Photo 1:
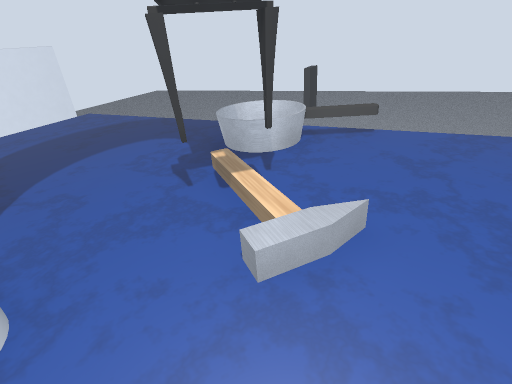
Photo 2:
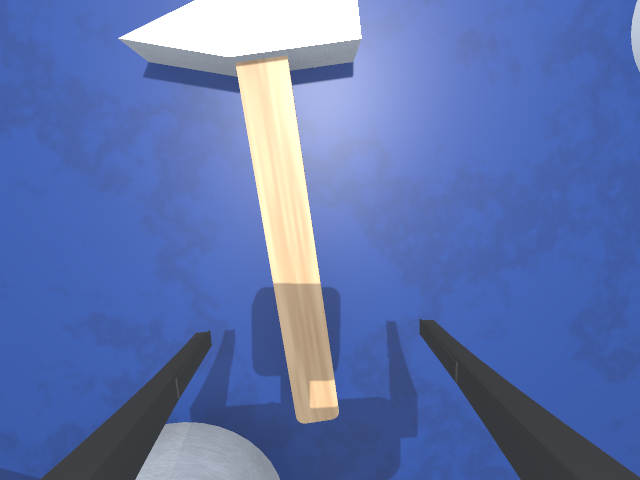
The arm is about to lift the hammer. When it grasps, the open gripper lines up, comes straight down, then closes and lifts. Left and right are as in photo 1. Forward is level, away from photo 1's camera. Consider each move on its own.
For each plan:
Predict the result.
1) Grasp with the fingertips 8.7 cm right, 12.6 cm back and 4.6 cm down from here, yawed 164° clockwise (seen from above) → A finger hits the hammer on the way in.
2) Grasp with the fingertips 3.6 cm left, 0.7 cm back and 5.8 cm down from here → A finger hits the hammer on the way in.
